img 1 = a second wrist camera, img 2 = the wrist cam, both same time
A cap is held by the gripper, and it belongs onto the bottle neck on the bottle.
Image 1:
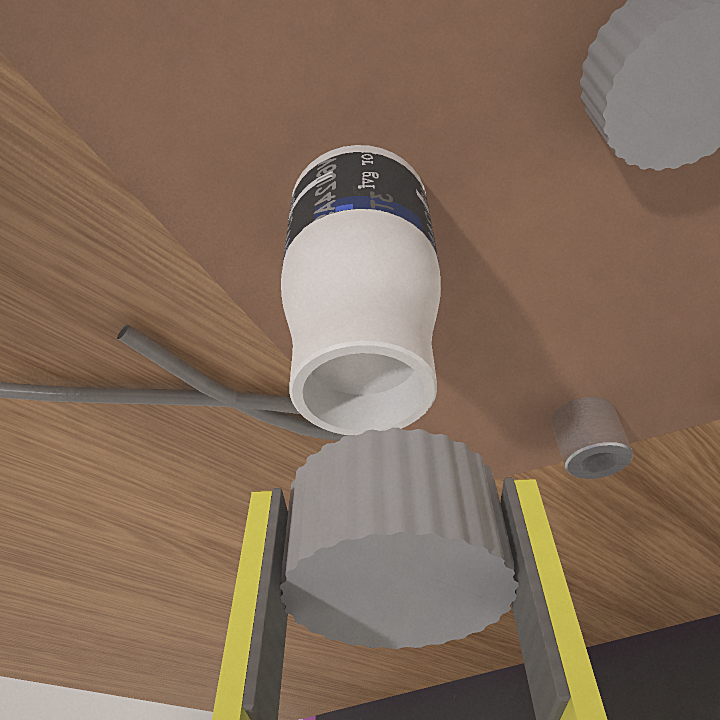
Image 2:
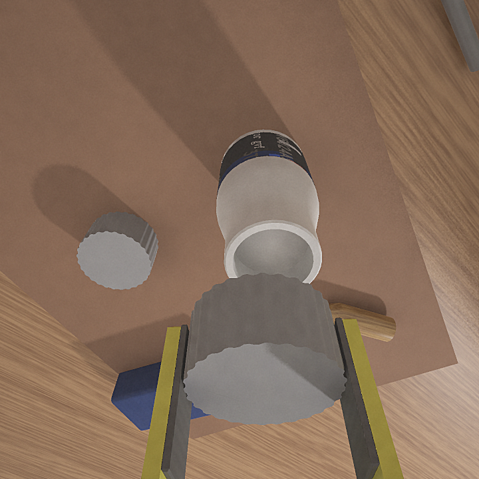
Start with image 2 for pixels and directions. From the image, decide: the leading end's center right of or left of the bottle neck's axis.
Left
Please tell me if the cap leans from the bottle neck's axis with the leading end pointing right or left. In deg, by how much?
0 degrees
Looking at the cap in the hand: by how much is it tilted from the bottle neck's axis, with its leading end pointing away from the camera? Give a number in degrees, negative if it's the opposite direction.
-7
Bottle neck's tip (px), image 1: (363, 394)
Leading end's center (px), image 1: (392, 496)
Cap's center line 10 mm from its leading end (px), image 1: (395, 548)
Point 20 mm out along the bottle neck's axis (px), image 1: (365, 479)
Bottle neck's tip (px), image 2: (272, 263)
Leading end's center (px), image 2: (260, 321)
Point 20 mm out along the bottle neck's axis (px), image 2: (277, 308)
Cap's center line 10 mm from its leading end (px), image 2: (262, 355)
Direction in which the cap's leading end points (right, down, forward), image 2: [0.00, -0.65, 0.76]
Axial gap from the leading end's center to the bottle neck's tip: 24 mm
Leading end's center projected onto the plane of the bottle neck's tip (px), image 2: (257, 264)
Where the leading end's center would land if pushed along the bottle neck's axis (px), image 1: (386, 392)
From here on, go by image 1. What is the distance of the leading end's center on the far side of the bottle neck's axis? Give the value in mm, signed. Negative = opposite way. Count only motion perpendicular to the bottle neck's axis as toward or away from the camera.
0
